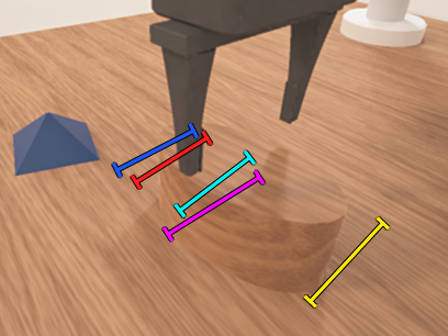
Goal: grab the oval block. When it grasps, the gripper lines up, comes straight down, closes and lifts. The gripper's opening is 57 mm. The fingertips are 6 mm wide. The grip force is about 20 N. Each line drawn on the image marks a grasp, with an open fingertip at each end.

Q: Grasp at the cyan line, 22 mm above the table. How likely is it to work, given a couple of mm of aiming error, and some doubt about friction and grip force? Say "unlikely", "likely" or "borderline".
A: likely
